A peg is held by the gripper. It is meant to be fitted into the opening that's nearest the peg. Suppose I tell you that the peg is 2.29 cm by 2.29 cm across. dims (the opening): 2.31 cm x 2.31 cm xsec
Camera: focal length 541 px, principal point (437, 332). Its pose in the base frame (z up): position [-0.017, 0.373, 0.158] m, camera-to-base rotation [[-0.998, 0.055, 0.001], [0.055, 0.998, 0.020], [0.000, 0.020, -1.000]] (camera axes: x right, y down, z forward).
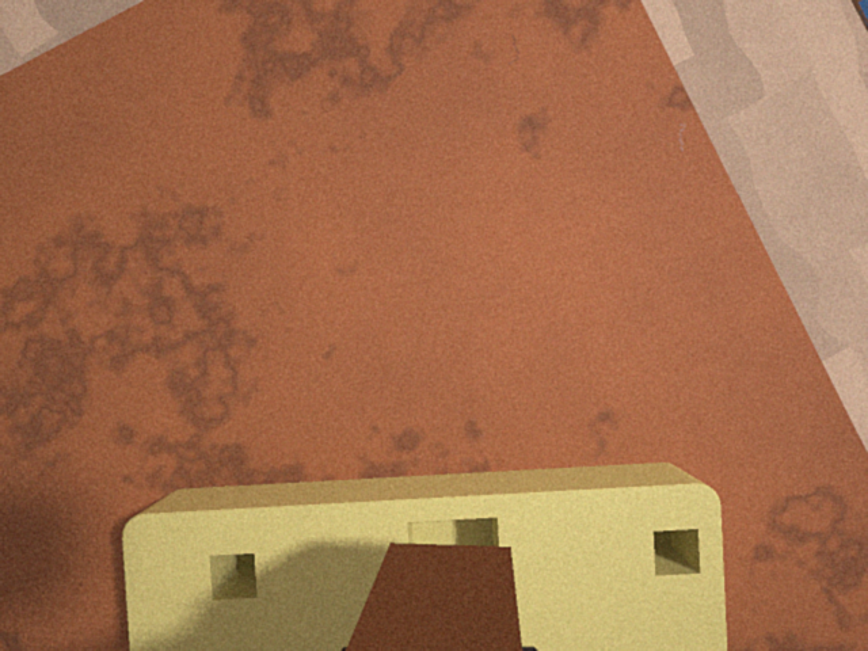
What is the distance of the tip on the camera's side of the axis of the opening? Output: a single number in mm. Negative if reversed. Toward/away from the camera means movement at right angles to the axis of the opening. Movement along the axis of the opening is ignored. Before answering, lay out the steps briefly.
Tip at (450, 601), opening at (454, 564)
Gap along the axis ≈ 34.7 mm
Pushed straight in, it lands at (447, 531)
Its miss has a component of 33.7 px toward the camera
Scale that way ≈ 3.88 px/mm
Offset = 33.7 / 3.88 = 8.7 mm
=> 8.7
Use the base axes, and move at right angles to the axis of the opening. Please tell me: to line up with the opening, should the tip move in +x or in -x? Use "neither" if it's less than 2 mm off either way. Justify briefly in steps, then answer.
Move right ≈ 1.4 mm, along [-1.00, -0.01, 0.00]
Move away from the camera ≈ 8.7 mm, along [-0.01, 1.00, 0.00]
x: 1.4 × -1.0 + 8.7 × -0.01 = -1.5 mm
=> neither
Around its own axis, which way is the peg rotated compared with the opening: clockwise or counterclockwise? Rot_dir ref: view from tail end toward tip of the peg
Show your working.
Across its tip, its midline runs from (396, 599) to (505, 603)
Matched to the opening, that would run from (396, 601) to (505, 600)
So it's rolled about 3° clockwise
=> Clockwise
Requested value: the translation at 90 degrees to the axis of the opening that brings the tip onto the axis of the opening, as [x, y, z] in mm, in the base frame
[-1.5, 8.7, 0.0]
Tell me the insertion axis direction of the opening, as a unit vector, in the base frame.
[0.00, 0.00, -1.00]
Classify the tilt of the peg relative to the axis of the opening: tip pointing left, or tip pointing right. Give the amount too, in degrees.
Right, 5 deg
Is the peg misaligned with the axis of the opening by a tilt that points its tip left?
No
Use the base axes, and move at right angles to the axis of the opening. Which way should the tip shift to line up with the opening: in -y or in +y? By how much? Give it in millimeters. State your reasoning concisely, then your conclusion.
Move right ≈ 1.4 mm, along [-1.00, -0.01, 0.00]
Move away from the camera ≈ 8.7 mm, along [-0.01, 1.00, 0.00]
y: 1.4 × -0.01 + 8.7 × 1.0 = 8.7 mm
=> +y, 8.7 mm
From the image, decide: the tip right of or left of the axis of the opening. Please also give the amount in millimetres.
Left, 1.4 mm
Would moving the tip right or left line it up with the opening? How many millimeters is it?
Right, 1.4 mm
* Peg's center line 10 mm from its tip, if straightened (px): (452, 631)
